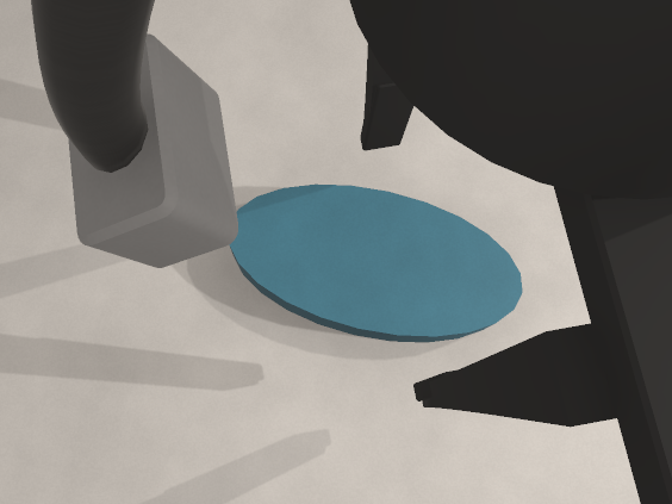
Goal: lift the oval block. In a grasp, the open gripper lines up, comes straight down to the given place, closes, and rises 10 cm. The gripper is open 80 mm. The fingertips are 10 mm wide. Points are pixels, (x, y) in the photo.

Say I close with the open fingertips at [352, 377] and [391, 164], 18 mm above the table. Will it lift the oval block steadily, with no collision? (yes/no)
no
